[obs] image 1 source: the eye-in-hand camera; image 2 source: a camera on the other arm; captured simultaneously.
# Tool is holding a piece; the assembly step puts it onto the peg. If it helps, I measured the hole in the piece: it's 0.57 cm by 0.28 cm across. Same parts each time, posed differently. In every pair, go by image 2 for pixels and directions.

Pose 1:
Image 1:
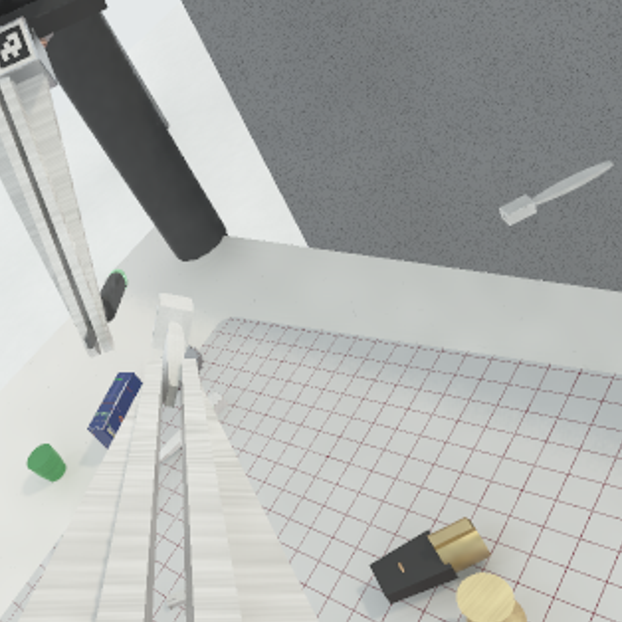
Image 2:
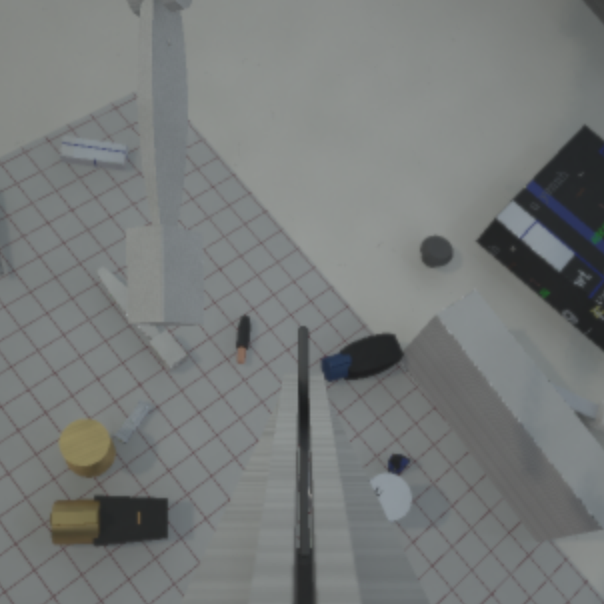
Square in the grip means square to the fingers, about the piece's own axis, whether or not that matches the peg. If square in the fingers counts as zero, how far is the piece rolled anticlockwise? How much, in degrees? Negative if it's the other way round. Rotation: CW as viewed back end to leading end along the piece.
-10.4
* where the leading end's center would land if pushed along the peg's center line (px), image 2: [166, 327]

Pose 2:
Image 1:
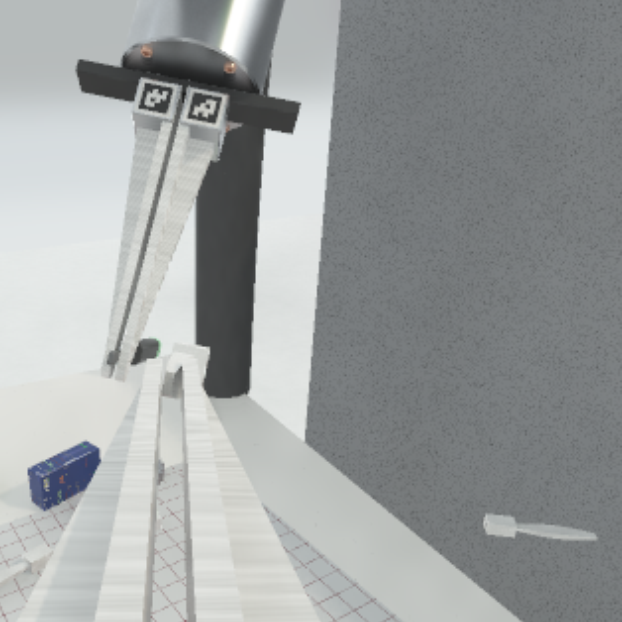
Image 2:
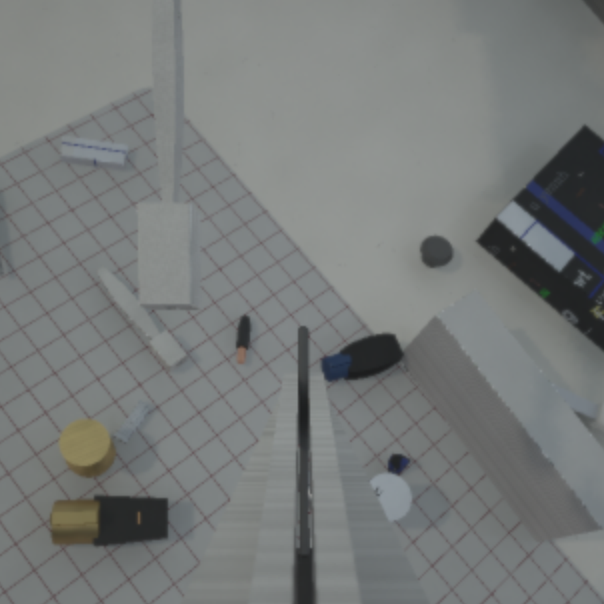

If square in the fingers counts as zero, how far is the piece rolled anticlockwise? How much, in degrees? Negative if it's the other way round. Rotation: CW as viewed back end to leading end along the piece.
-11.5
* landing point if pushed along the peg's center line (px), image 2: [171, 326]

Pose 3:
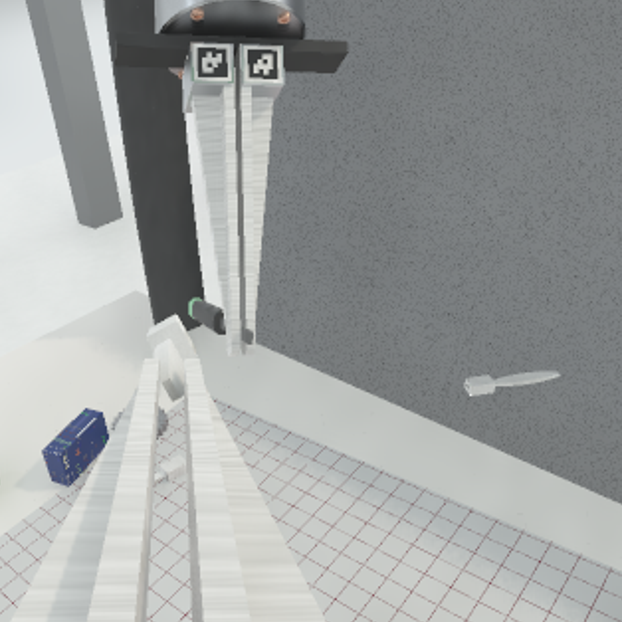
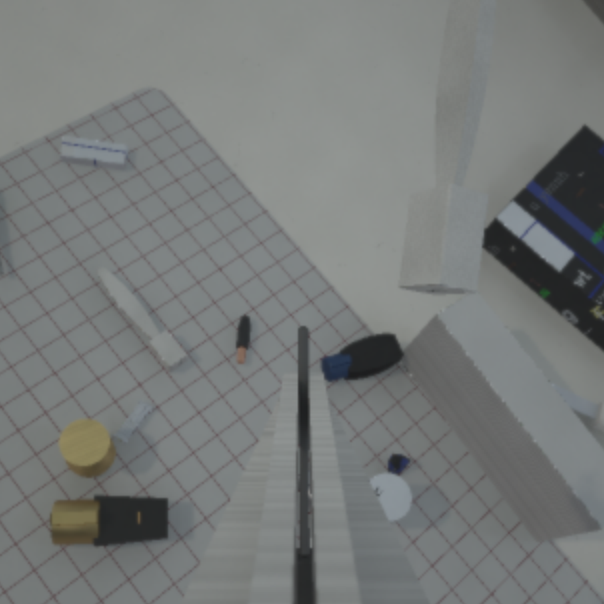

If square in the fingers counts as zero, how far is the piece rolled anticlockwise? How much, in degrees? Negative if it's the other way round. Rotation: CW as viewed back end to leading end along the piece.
29.6
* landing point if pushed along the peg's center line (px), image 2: [436, 325]

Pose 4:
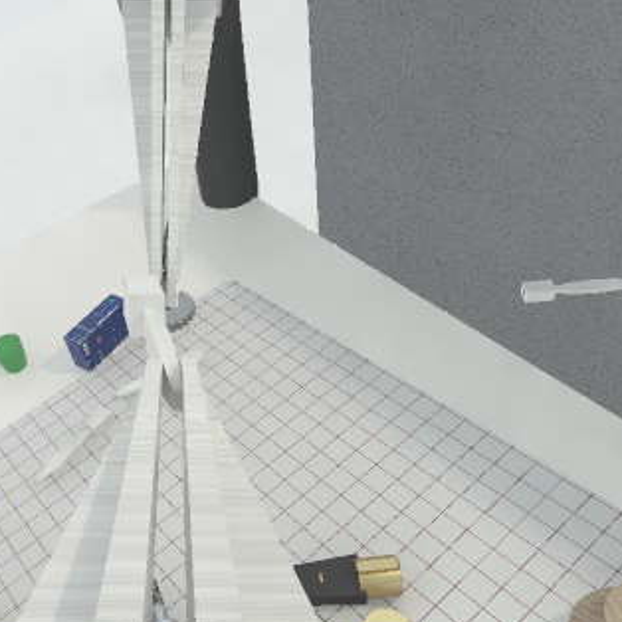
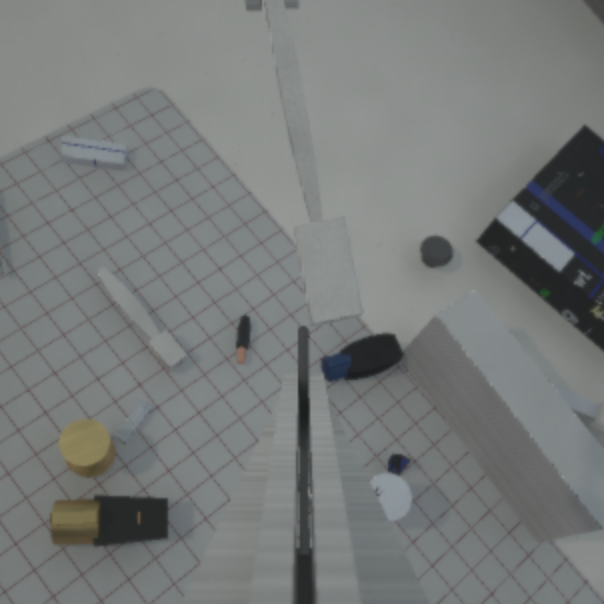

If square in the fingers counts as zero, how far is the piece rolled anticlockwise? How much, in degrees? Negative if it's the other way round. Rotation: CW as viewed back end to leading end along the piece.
0.1
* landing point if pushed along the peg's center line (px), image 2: [336, 326]
